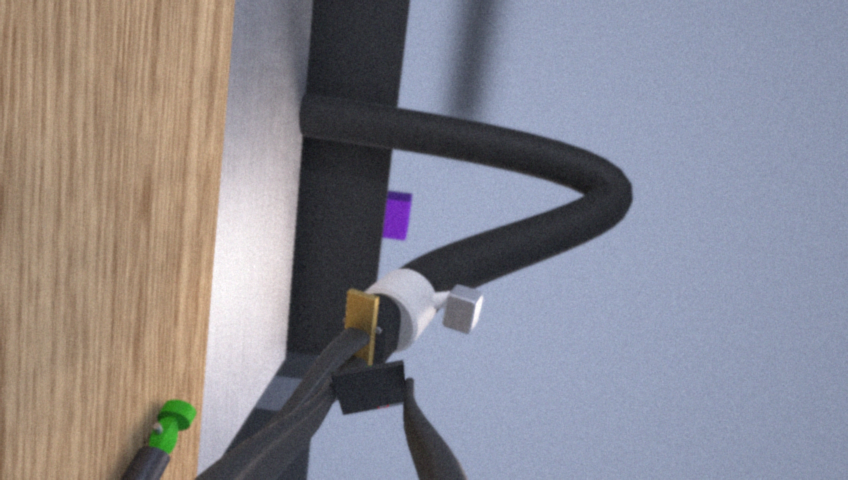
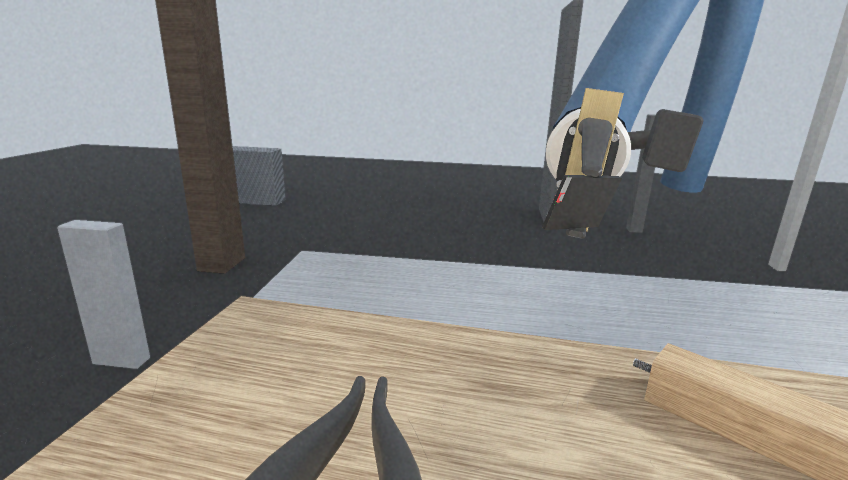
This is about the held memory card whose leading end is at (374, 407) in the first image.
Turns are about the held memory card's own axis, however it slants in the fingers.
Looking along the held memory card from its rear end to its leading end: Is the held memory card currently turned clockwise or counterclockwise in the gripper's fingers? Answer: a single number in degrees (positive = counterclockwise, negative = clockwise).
11
